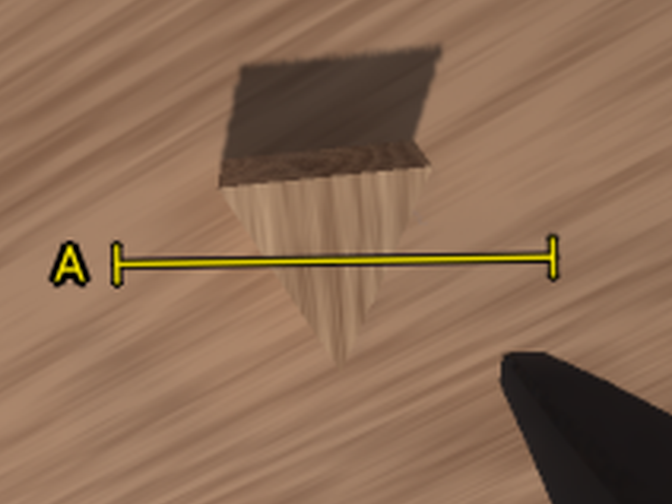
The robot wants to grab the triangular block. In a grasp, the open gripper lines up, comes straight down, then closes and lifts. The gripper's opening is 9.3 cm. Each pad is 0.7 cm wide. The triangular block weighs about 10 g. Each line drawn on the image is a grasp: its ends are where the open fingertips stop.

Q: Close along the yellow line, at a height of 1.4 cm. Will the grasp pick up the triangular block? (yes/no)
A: yes
